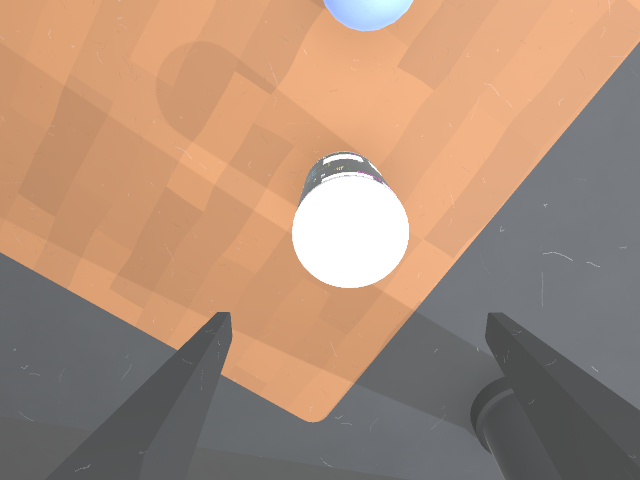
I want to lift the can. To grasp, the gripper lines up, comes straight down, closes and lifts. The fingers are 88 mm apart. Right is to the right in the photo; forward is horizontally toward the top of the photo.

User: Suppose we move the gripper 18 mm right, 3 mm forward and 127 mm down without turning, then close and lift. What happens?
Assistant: A finger hits the can on the way in.

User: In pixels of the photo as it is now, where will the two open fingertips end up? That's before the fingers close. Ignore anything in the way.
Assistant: [303, 219] and [442, 219]

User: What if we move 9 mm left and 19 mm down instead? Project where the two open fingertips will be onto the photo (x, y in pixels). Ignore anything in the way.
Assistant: [220, 299] and [445, 299]

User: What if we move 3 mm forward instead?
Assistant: [230, 316] and [487, 316]

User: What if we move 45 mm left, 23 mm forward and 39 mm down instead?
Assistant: [142, 228] and [351, 228]

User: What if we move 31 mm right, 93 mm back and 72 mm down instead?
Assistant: [322, 404] and [474, 405]
